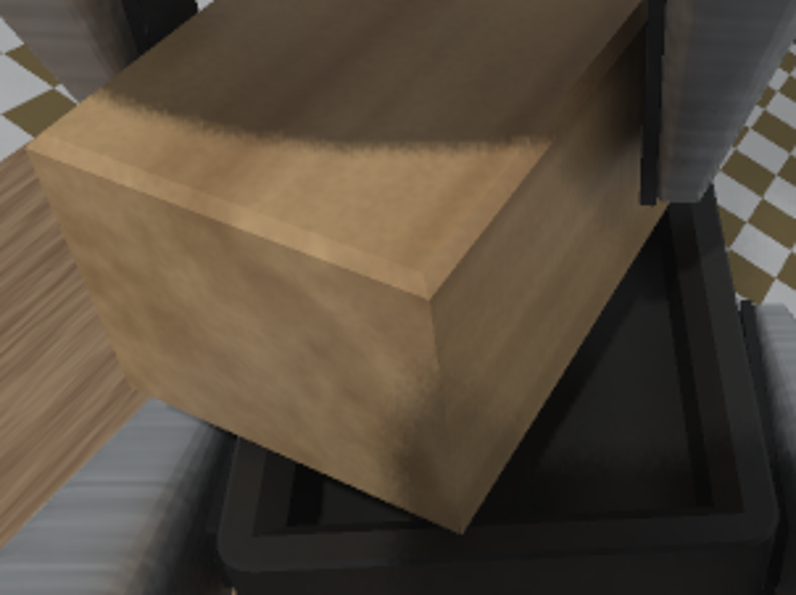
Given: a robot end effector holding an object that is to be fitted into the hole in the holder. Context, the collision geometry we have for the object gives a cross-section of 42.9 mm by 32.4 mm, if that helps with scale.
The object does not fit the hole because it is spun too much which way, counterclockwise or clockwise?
clockwise

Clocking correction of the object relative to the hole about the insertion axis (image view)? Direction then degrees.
CCW 29 deg

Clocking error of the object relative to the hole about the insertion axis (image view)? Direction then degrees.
CW 29 deg

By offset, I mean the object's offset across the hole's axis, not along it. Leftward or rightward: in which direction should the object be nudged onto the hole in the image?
Rightward

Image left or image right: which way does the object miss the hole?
Image left

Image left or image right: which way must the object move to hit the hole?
Image right

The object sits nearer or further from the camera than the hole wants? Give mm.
Further, 1.5 mm.

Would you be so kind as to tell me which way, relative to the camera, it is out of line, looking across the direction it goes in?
Away from the camera

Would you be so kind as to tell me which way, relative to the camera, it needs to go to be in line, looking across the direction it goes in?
Toward the camera

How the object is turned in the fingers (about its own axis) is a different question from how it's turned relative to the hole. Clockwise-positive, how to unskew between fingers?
-20°

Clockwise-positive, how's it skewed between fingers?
+20°

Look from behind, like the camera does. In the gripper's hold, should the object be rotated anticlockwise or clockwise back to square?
It should be rotated anticlockwise by 20 degrees.
